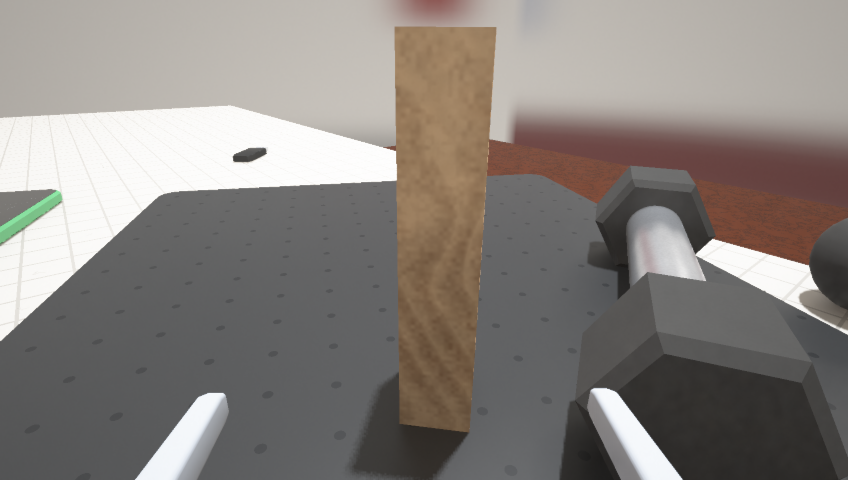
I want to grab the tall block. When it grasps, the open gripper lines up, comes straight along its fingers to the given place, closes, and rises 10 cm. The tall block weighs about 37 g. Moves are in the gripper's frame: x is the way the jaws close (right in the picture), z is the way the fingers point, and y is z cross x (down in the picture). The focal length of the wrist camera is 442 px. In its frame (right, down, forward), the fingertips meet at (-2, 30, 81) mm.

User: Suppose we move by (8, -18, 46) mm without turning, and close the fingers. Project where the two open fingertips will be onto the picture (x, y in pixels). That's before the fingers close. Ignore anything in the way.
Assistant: (315, 223) and (564, 223)

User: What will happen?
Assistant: It's held firmly, and lifts cleanly.

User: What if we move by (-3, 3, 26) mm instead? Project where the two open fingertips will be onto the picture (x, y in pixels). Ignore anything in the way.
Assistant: (257, 333) and (533, 331)

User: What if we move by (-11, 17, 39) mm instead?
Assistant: (252, 350) and (490, 348)

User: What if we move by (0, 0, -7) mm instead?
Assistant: (214, 432) and (604, 426)

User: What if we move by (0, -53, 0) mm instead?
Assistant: (164, 97) and (646, 101)

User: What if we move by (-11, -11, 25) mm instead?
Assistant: (214, 285) and (509, 284)

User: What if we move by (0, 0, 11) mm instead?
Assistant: (247, 365) and (569, 362)
